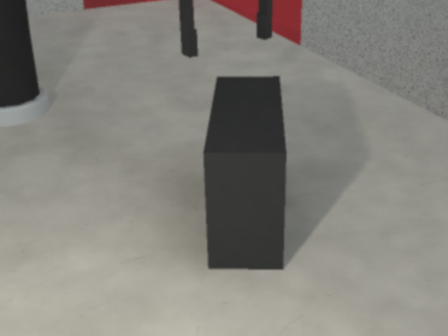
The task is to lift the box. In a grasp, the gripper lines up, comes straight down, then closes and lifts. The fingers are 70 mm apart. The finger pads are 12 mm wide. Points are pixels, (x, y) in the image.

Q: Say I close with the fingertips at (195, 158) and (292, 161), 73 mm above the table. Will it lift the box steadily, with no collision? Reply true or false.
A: true
